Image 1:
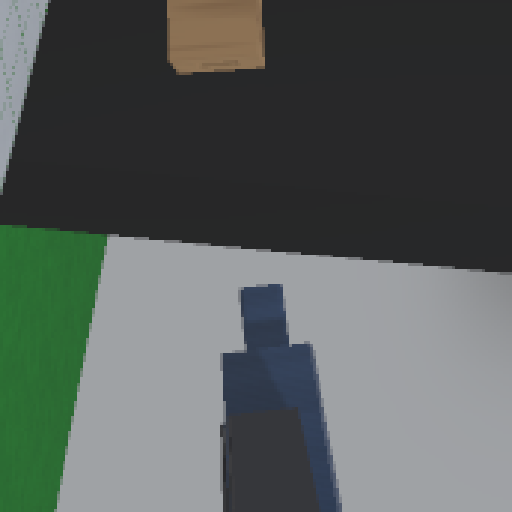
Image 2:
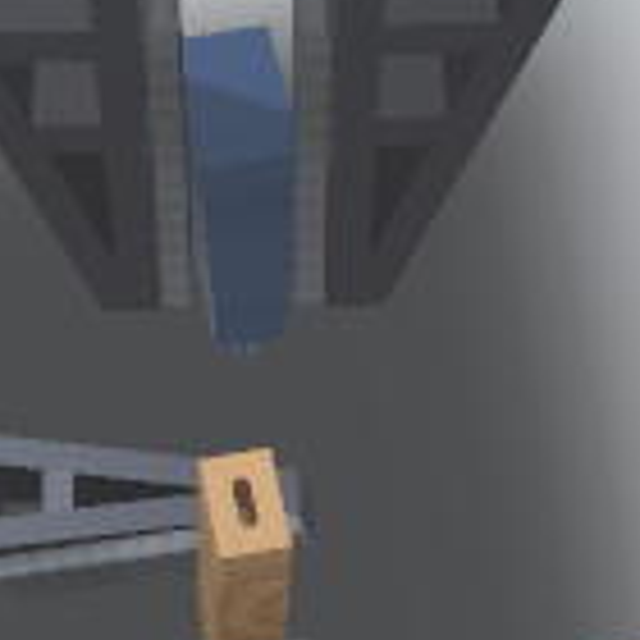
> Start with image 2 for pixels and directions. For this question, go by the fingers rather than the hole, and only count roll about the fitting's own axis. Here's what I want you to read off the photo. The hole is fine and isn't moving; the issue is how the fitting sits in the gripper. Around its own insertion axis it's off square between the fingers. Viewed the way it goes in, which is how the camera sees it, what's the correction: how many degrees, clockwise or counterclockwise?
10 degrees clockwise
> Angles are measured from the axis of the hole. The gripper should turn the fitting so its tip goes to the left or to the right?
So the tip goes to the left.
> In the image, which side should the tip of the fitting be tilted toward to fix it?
Left
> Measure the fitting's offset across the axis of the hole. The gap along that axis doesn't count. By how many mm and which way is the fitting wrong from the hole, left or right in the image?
0.9 mm left
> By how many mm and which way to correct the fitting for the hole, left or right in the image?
0.9 mm right
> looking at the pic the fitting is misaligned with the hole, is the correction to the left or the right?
to the right
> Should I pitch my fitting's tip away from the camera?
Yes.
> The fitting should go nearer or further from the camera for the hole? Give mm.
Nearer, 3.5 mm.
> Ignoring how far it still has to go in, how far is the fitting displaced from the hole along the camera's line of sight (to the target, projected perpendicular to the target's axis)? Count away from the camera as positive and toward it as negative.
+3.5 mm
